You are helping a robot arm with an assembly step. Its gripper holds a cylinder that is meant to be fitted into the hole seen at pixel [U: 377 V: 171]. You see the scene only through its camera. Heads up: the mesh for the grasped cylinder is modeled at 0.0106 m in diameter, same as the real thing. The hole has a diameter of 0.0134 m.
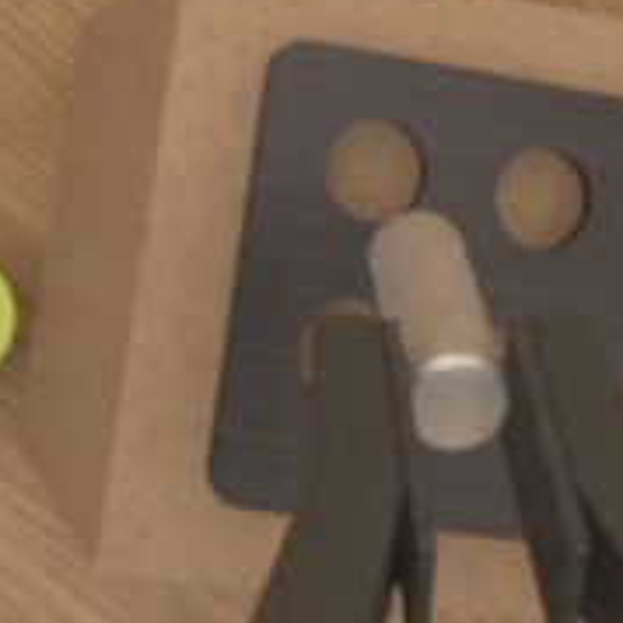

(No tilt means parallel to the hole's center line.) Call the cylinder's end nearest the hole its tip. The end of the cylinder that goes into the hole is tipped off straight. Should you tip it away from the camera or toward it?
toward

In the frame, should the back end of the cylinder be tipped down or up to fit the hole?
up

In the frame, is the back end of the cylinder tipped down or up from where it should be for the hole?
down

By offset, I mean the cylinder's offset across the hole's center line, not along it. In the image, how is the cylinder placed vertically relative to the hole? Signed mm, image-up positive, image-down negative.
-10 mm

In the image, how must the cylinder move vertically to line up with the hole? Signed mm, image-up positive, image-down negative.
+10 mm

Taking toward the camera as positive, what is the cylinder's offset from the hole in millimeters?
2 mm
